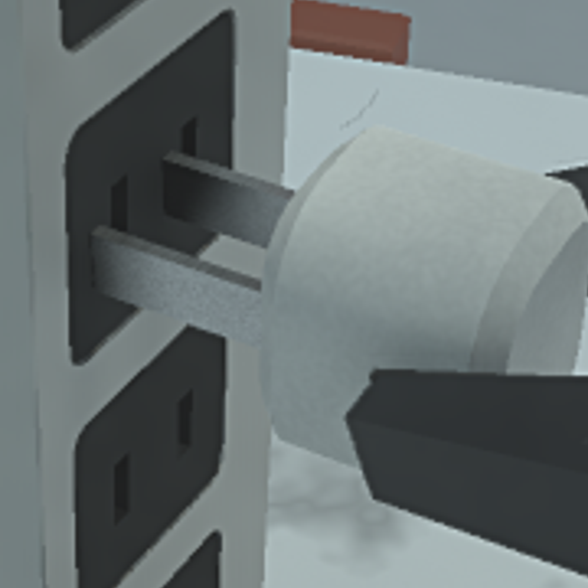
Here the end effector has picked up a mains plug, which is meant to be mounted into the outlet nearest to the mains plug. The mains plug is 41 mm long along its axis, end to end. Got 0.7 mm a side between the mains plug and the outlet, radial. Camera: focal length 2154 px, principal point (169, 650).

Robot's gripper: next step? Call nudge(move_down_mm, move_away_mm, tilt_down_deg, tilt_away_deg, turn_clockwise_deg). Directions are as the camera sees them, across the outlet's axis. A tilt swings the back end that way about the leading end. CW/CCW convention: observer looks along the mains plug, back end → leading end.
nudge(-3.4, 3.6, -1, -1, 6)
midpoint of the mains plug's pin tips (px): (129, 218)
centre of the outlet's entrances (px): (154, 186)
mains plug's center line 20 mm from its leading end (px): (324, 284)
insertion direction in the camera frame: [-0.86, -0.34, 0.37]
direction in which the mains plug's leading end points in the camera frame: [-0.86, -0.36, 0.35]
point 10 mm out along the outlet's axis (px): (249, 216)
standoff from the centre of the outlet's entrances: 0 mm
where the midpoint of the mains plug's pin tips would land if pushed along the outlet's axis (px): (127, 218)
